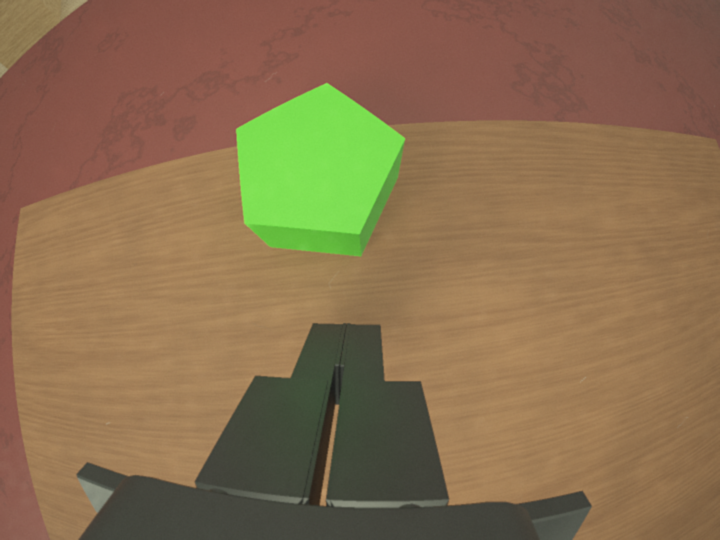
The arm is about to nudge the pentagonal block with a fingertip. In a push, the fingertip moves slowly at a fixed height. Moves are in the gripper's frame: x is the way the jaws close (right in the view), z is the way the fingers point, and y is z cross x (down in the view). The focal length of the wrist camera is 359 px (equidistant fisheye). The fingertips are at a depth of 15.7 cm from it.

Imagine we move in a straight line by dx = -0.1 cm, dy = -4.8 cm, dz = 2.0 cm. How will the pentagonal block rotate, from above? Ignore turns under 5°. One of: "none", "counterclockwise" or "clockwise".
counterclockwise

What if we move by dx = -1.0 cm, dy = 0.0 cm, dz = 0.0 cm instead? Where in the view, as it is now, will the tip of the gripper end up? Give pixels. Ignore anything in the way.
(323, 339)
